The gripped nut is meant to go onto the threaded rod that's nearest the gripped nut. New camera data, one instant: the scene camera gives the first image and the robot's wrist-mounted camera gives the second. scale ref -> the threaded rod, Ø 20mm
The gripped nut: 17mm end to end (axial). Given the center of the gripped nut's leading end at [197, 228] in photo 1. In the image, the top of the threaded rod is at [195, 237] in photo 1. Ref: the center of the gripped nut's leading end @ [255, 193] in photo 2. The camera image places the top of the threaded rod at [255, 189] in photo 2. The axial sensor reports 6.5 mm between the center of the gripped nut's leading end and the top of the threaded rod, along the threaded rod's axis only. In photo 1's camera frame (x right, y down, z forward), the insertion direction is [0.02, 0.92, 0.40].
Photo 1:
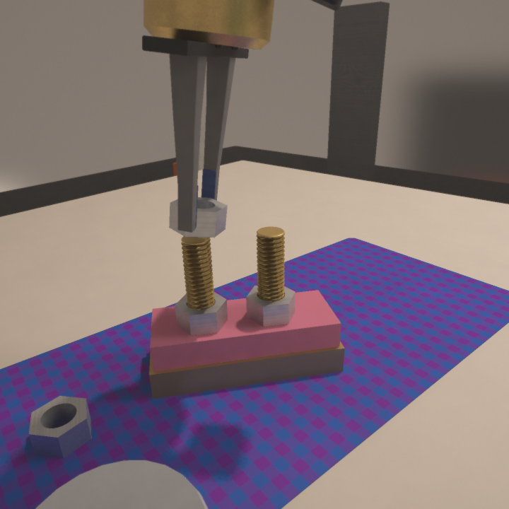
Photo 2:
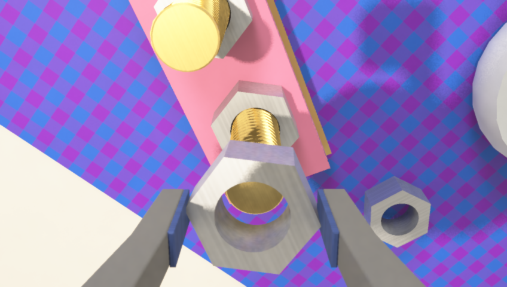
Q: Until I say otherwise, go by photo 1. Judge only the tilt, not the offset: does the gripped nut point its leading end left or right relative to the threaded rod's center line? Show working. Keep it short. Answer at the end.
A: Leading end at [197, 228]
10 mm back along its center line: [198, 214]
If it were straight, that would be at [196, 214]
The difference has a component of 2.1 px right
At about 1.55 px/mm, that's 2.1 / 1.55 = 1.4 mm
Its tail end leans asin(1.4 / 10) = 8° that way, so its leading end points left
Answer: left
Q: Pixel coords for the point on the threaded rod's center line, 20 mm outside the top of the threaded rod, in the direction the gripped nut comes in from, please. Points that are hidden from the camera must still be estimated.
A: [193, 209]
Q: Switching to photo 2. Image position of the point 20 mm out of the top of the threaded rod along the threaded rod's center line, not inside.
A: [255, 224]
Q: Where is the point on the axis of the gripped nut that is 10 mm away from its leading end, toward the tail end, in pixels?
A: [253, 207]
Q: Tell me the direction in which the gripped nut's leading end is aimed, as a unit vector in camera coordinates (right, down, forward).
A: [0.05, -0.28, 0.96]
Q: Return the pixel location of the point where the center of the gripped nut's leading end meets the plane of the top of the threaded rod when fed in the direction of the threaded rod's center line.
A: [255, 183]
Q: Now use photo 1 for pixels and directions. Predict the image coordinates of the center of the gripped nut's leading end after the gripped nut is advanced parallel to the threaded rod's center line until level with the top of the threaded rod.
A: [198, 237]
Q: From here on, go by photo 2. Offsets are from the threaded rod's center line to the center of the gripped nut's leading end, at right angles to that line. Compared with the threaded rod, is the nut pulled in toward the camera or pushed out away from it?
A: Pulled in
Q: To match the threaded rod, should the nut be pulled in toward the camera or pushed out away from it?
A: Pushed out
